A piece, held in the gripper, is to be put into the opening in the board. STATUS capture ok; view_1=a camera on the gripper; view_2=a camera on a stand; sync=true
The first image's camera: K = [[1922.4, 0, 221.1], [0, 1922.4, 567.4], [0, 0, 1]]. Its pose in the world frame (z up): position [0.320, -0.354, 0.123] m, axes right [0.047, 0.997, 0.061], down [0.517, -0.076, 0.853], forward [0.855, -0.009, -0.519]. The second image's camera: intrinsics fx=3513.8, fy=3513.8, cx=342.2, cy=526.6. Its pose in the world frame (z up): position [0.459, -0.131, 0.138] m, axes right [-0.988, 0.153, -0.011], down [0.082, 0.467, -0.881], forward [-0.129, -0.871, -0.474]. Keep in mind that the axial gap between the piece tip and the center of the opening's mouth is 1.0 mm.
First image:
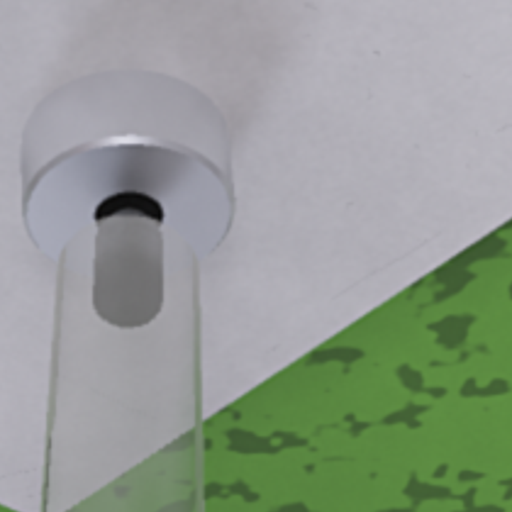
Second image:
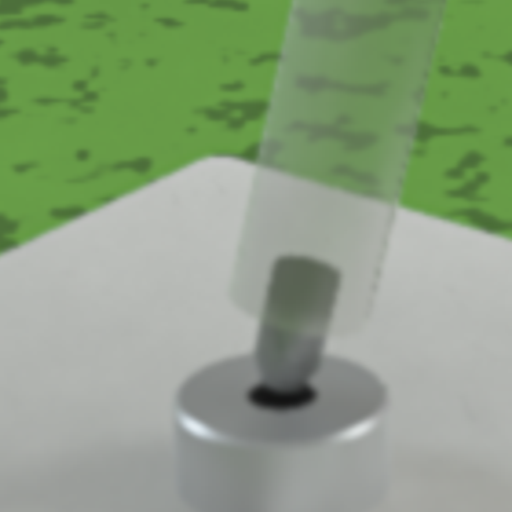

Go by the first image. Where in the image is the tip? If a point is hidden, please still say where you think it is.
(129, 226)

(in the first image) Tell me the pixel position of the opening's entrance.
(129, 215)

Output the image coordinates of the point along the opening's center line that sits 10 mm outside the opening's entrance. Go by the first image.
(134, 320)

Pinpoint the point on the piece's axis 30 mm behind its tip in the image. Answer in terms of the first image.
(122, 500)

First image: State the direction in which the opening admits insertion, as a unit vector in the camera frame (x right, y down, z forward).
[-0.06, -0.85, 0.52]

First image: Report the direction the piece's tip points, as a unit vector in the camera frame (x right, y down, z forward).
[-0.02, -0.71, 0.70]

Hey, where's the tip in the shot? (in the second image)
(281, 382)

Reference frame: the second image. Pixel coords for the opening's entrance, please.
(281, 395)

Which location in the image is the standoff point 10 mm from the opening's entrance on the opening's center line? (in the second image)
(279, 270)

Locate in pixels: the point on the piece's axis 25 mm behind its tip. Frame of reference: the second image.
(355, 61)

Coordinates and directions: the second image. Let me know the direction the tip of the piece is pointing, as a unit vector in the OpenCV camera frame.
[-0.22, 0.89, 0.40]

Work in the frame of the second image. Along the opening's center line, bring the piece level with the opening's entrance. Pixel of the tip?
(281, 395)

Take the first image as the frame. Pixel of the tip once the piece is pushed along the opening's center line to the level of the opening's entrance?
(129, 215)

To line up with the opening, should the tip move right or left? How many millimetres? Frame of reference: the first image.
0.0 mm

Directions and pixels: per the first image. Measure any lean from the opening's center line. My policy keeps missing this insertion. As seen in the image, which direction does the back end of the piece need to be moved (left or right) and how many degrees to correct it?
Right, 2 degrees

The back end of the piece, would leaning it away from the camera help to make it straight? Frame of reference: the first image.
Yes

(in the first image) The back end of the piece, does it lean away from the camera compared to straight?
No
